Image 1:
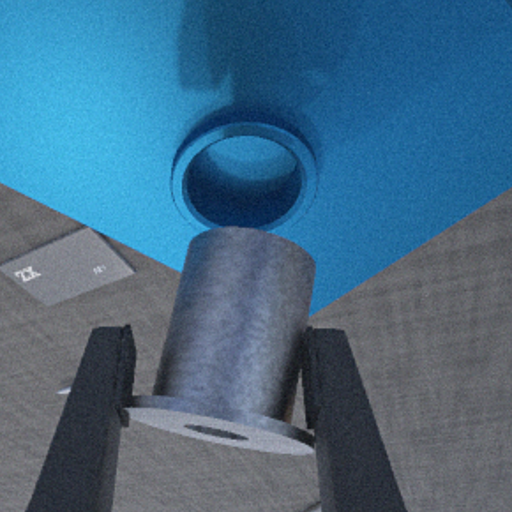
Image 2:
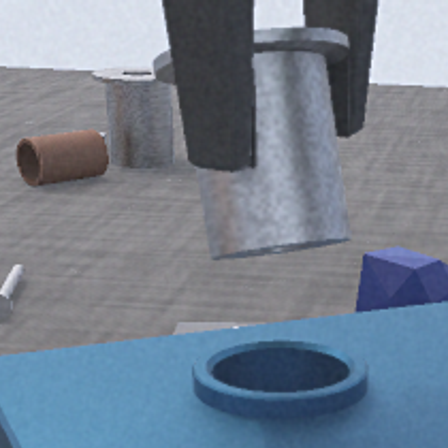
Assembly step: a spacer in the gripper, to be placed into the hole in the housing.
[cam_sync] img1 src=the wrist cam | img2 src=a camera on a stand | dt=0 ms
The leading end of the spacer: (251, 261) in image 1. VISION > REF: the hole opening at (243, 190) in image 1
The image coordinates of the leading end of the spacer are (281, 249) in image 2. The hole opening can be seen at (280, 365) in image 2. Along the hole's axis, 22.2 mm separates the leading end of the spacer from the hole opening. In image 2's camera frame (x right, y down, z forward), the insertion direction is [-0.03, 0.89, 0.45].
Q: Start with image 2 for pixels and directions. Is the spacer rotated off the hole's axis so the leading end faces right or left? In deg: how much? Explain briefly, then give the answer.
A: Leading end at (281, 249)
20 mm back along its center line: (263, 133)
If it were straight, that would be at (279, 133)
The difference has a component of 16.4 px left
At about 5.85 px/mm, that's 16.4 / 5.85 = 2.8 mm
Its rear end leans asin(2.8 / 20) = 8° that way, so its leading end points right
Final answer: 8 degrees right
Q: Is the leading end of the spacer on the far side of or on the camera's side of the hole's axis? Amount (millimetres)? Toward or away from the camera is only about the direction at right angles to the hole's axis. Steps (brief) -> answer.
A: Image 2: leading end at (281, 249), hole at (280, 365)
Image 1: leading end at (251, 261), hole at (243, 190)
Let g be the gap along the axis, d the offset away from image 2's camera, and s the offset to the right in image 2
s ≈ 0.4 mm
In image 2 it looks 20.4 mm out along the axis: 0.94 g + 0.35 d = 20.4
In image 1 it looks 0.9 mm across the axis (right is positive): -0.88 d - 0.47 s = 0.9
Solving: g = 22.2 mm, d = -1.2 mm
Final answer: 1.2 mm to the camera's side
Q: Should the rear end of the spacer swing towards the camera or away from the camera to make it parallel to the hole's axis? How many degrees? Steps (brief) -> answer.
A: If it were straight, the spacer would be seen about 75° from end-on
It's seen about 93° from end-on
Its rear end leans 93 - 75 = 18° away from the camera, so its leading end points towards the camera
Final answer: 18 degrees towards
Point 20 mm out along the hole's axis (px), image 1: (246, 257)
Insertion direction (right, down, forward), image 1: [0.01, -0.82, 0.57]
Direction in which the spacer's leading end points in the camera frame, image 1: [0.20, -0.93, 0.29]
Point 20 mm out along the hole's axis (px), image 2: (279, 259)
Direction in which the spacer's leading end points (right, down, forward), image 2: [0.14, 0.98, 0.15]
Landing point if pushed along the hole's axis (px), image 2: (283, 367)
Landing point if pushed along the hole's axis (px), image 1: (248, 186)
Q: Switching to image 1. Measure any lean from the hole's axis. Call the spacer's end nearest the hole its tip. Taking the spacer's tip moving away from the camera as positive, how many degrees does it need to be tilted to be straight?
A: 16°
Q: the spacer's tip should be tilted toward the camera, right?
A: no
